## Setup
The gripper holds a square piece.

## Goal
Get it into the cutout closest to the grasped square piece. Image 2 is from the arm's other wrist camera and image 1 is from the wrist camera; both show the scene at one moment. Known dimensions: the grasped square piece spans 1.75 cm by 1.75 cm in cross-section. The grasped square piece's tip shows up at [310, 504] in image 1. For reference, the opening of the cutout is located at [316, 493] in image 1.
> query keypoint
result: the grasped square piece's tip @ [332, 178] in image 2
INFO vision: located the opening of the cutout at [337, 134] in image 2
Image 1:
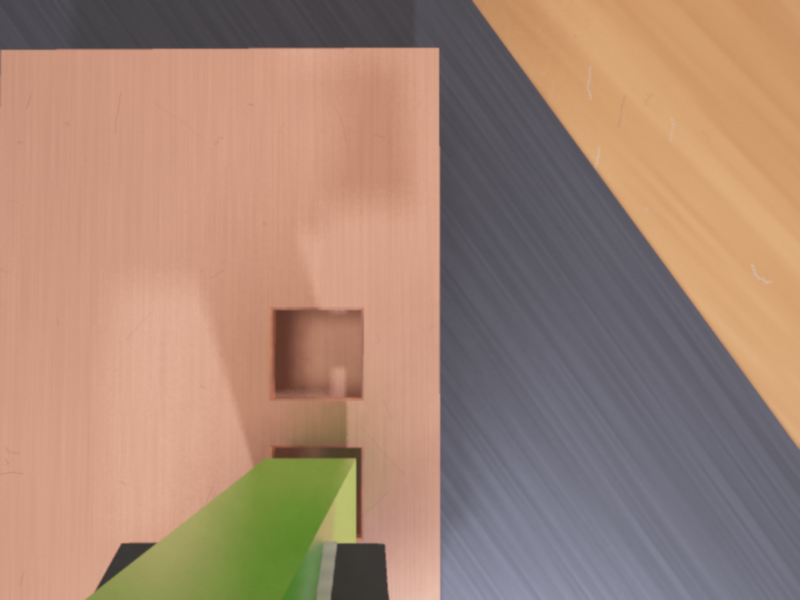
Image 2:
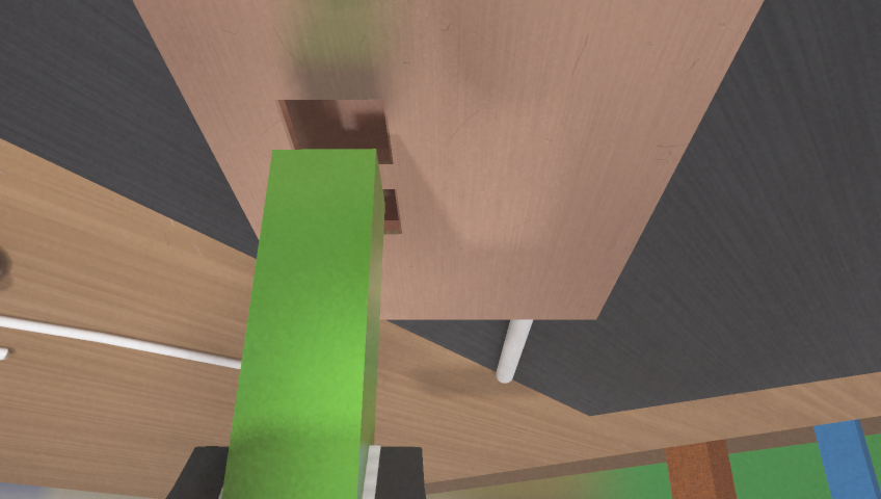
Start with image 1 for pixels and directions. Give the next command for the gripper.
It's lined up and straight, so slide it straight in.
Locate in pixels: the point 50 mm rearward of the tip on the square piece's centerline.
[254, 589]
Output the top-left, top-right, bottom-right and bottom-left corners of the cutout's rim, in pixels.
[271, 447], [361, 447], [361, 538], [271, 538]
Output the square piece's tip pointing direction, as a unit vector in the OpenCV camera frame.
[0.02, 0.03, 1.00]
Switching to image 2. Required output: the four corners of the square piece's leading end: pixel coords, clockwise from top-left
[272, 149], [376, 148], [385, 204], [293, 204]
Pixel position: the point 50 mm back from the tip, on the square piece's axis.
[306, 466]
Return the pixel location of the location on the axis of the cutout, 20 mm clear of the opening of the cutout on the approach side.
[328, 226]
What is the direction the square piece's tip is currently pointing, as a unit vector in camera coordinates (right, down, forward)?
[0.00, -0.88, 0.47]
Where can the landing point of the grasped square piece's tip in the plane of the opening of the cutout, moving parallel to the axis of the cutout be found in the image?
[336, 133]
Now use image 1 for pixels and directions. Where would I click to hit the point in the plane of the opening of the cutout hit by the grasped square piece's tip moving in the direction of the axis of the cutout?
[317, 493]
